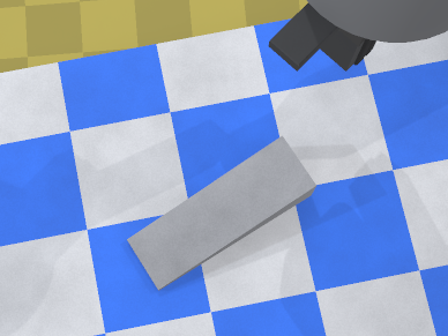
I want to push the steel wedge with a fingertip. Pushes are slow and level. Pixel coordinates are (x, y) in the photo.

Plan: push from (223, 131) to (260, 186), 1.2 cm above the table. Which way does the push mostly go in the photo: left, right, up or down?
down

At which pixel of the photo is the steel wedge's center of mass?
(239, 203)

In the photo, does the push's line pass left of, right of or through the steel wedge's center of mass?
Right of it

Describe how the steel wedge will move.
It slides, and turns clockwise by about 20° (seen from above).
